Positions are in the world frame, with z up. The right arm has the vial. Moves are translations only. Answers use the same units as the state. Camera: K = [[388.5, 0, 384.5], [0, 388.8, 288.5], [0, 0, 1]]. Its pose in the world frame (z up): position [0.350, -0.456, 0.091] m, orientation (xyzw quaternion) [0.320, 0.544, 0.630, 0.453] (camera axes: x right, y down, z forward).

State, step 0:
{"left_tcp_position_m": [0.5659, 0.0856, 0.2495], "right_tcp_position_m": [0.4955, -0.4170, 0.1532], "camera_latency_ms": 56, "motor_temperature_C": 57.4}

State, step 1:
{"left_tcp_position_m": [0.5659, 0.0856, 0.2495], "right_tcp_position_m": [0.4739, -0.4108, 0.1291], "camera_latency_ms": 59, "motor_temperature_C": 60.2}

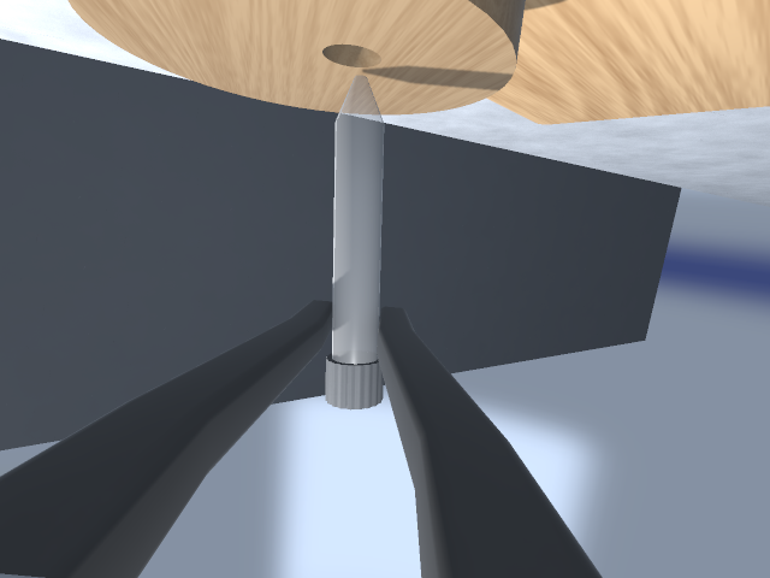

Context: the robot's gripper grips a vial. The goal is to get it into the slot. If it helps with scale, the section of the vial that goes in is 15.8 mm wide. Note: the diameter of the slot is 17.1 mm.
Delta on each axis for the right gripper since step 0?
[-0.0216, 0.0062, -0.0241]

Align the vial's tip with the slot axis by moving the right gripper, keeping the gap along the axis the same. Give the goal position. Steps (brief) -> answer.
Now at [0.4739, -0.4108, 0.1291]
Move by [-0.0096, -0.0062, 0.0000]
x: 0.4739 - 0.0096 = 0.4643
y: -0.4108 - 0.0062 = -0.4170
z: 0.1291 + 0.0000 = 0.1291
Answer: [0.4643, -0.4170, 0.1291]
